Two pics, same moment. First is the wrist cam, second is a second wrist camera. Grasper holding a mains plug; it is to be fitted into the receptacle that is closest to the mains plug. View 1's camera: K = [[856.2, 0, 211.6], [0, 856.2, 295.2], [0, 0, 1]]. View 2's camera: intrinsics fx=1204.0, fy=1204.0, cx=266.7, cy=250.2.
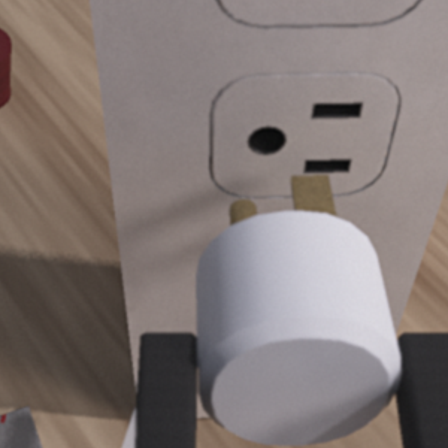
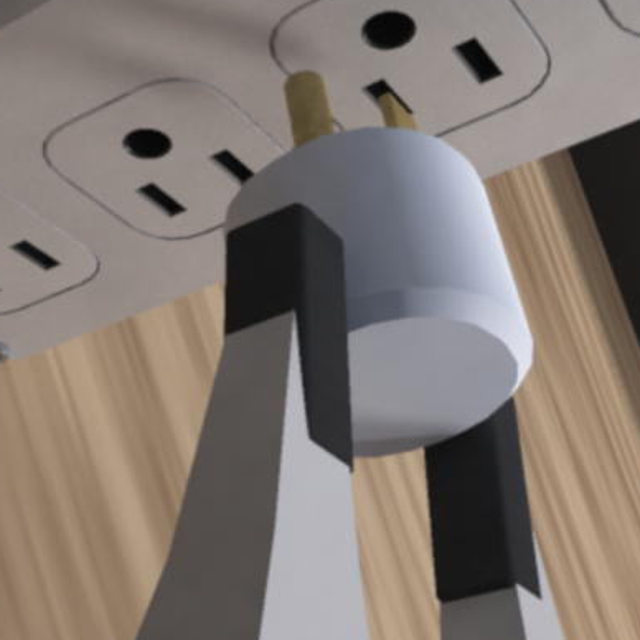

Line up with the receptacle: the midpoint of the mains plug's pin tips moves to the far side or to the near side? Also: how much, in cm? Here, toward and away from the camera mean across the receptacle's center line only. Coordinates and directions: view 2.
near side, 0.07 cm
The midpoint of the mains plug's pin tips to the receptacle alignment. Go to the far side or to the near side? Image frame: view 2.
near side
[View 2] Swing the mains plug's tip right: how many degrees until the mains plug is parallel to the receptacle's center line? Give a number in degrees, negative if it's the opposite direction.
6.4
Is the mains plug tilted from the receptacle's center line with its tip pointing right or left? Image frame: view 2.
left
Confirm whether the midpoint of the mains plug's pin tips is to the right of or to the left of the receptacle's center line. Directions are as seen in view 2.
left
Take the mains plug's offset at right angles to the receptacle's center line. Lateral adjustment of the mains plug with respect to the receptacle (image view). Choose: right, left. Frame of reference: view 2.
Right
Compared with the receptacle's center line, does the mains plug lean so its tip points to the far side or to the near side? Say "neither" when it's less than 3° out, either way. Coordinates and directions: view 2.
far side
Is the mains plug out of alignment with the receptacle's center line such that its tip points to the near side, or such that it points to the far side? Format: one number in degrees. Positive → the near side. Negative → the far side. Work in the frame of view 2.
-4.3
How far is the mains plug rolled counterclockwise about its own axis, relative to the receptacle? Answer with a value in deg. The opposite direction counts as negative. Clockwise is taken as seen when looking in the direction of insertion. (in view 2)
0.7
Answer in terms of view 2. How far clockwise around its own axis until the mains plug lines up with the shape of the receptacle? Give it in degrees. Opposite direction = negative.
0.7
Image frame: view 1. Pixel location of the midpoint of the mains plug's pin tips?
[276, 206]
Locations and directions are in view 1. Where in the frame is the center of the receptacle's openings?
[301, 140]
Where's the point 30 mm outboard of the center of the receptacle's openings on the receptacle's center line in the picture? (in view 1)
[323, 283]
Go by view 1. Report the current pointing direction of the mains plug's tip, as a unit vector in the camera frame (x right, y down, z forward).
[-0.03, -0.73, 0.69]
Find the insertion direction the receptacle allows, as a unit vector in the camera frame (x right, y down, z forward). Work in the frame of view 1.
[-0.04, -0.81, 0.59]
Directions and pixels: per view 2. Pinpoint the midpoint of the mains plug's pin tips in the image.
[330, 109]
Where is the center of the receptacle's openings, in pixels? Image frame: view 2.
[412, 58]
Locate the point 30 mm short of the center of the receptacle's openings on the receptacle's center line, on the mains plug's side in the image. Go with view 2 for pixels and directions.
[436, 263]
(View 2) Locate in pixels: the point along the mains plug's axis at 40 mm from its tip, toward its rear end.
[391, 388]
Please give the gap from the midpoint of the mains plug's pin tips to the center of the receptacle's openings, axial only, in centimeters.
0.62 cm
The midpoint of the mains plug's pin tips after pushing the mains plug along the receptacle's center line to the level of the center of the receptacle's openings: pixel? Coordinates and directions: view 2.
[327, 71]
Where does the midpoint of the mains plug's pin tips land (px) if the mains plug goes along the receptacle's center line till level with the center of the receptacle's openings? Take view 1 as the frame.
[273, 180]
